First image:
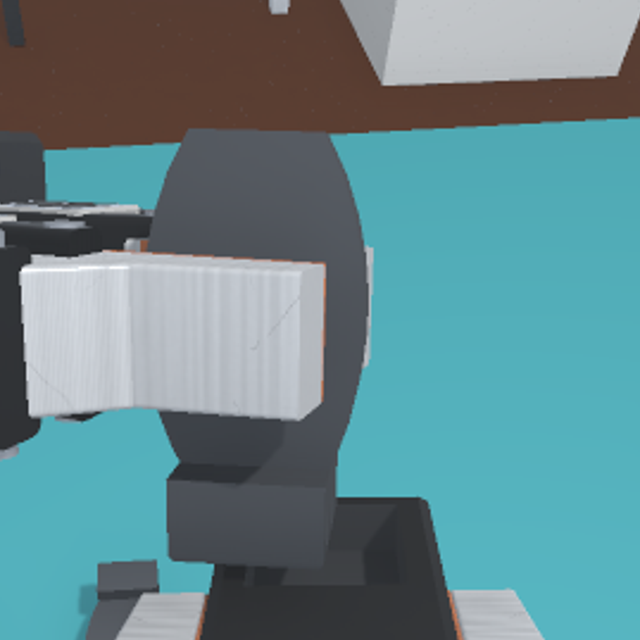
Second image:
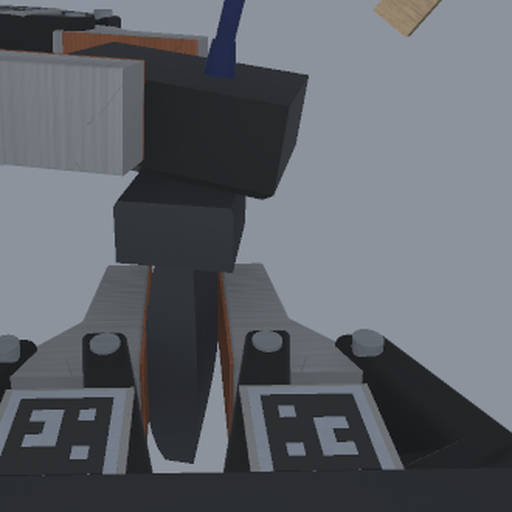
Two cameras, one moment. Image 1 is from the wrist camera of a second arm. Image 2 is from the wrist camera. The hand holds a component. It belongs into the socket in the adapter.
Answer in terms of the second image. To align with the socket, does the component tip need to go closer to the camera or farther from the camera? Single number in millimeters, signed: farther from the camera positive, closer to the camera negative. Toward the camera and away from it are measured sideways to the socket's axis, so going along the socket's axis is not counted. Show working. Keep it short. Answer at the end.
The second image: tip at [184, 183], socket at [207, 160]
The first image: tip at [257, 536], socket at [326, 541]
Let g be the gap along the axis, d the offset away from the second image's camera, and s the offset to the right in the second image
s ≈ -3.5 mm
In the second image it looks 4.5 mm out along the axis: 0.95 g - 0.32 d - 0.01 s = 4.5
In the first image it looks -9.1 mm across the axis (right is positive): 0.97 d + 0.23 s = -9.1
Solving: g = 1.8 mm, d = -8.6 mm
Answer: +8.6
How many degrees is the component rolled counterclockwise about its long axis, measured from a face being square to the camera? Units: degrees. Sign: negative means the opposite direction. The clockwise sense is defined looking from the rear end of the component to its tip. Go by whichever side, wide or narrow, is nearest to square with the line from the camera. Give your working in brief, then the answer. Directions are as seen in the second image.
Across its tip, its midline runs from [132, 180] to [237, 186]
Square to the camera, that would run from [130, 184] to [237, 182]
So it's rolled about 12° counterclockwise
Answer: +12
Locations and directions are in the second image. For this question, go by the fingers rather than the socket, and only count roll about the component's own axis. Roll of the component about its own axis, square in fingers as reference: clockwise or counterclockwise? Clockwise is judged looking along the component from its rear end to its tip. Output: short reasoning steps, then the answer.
Across its tip, its midline runs from [132, 180] to [237, 186]
Square in the fingers, that would run from [130, 184] to [237, 182]
So it's rolled about 12° counterclockwise
Answer: Counterclockwise
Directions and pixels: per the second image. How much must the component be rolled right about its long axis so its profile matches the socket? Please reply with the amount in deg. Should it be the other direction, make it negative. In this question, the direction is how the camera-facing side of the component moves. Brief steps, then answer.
Across its tip, its midline runs from [132, 180] to [237, 186]
Matched to the socket, that would run from [134, 178] to [236, 188]
So it's rolled about 5° right
Answer: -5
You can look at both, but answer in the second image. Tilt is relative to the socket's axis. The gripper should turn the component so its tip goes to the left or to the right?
So the tip goes to the right.
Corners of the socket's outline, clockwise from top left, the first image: [255, 505], [397, 504], [409, 584], [243, 586]
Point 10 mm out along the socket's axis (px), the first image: [325, 475]
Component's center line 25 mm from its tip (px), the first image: [258, 351]
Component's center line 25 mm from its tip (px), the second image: [186, 311]
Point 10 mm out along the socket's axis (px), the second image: [200, 210]
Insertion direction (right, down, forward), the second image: [0.12, -0.95, -0.30]
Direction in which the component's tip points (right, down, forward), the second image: [-0.01, -0.96, -0.29]
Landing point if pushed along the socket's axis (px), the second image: [185, 173]
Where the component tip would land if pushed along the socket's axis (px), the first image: [258, 548]
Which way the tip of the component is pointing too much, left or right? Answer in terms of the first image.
It points too much to the left.
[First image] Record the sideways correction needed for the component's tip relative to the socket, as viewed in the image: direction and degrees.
Right, 2°
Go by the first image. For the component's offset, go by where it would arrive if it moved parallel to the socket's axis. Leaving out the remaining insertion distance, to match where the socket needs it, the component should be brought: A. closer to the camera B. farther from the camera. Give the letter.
B
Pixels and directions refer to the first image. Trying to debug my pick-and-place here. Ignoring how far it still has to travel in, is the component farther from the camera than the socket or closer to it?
Closer
